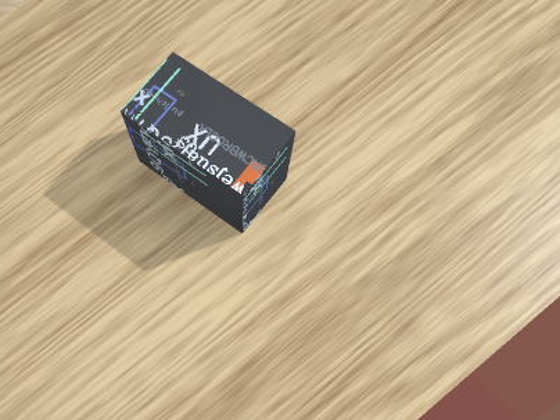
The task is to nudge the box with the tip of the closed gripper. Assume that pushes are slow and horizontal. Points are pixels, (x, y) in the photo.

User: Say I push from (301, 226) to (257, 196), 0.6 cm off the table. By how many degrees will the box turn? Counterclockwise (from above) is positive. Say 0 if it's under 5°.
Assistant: 0

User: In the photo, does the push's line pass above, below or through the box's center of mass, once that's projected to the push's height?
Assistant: Through it

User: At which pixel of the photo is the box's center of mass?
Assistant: (209, 147)
